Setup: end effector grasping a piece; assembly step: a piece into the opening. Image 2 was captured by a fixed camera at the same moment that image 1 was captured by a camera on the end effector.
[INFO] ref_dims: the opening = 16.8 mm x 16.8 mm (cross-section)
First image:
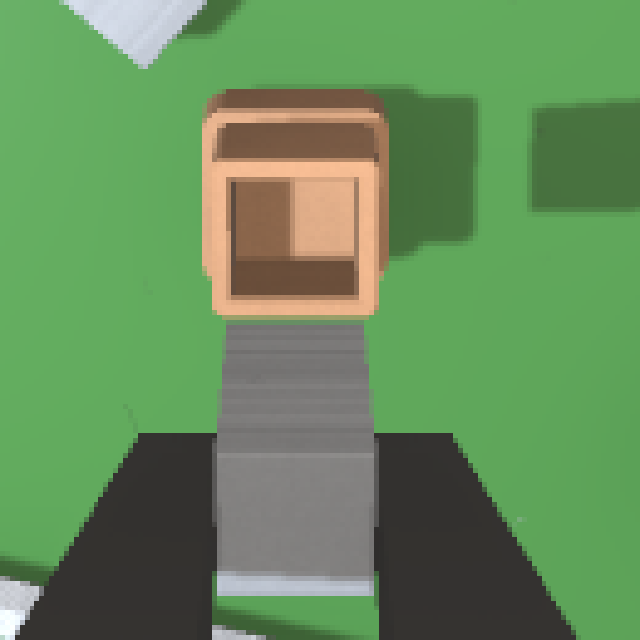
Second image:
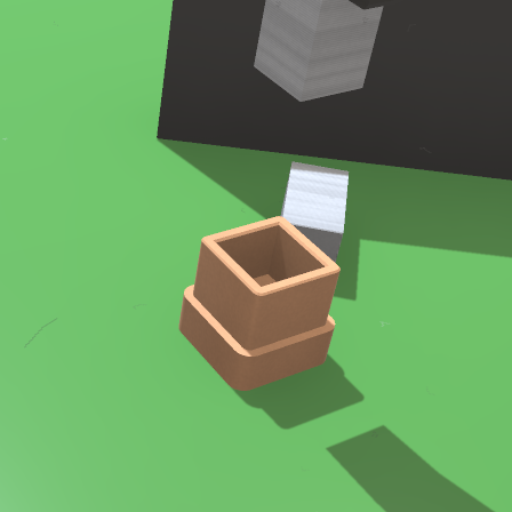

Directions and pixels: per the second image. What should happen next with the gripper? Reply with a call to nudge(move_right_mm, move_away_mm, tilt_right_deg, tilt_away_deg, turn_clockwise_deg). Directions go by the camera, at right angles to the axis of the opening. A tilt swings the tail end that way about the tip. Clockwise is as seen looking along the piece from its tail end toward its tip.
nudge(0.1, 0.1, 0, 0, 0)
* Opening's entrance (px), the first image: (295,240)
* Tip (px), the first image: (295,383)
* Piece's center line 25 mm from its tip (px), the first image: (295,503)
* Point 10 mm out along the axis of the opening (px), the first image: (295,269)
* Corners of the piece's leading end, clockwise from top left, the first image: (226,320), (363,320), (362,444), (228,444)
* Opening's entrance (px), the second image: (270,252)
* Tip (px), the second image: (307,78)
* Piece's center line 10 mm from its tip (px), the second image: (318,28)
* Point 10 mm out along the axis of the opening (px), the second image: (278,213)
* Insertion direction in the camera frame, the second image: [-0.07, 0.75, 0.65]
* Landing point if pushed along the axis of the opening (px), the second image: (270,253)
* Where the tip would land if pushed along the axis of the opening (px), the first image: (295,241)
